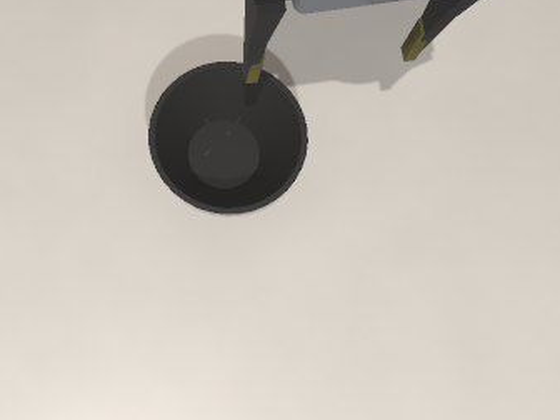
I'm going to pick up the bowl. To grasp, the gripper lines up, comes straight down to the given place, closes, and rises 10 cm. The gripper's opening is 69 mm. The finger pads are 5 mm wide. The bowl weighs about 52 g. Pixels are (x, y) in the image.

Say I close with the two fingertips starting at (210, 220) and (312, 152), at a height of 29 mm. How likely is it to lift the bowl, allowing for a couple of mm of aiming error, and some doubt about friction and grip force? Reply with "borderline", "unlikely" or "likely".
unlikely
